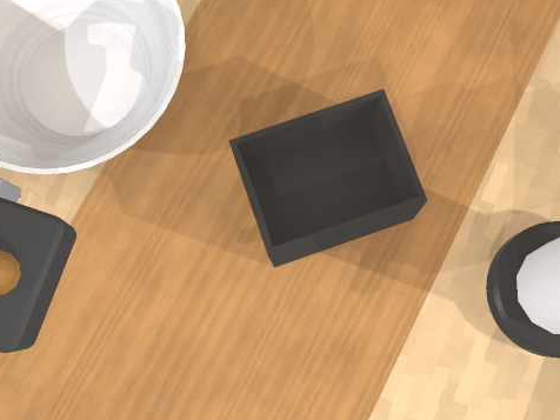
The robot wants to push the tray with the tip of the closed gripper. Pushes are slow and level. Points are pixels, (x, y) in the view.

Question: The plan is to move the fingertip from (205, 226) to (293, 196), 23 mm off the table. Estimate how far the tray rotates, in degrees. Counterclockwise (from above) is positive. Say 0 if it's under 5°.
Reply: 0

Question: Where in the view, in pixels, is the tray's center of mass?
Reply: (326, 184)

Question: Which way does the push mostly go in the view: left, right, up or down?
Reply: right
